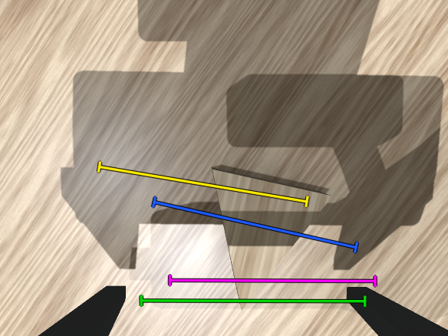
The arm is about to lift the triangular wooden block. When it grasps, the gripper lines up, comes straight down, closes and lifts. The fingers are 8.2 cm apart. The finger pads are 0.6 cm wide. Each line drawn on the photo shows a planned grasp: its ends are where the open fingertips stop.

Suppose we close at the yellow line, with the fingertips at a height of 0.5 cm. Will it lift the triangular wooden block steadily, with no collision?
No
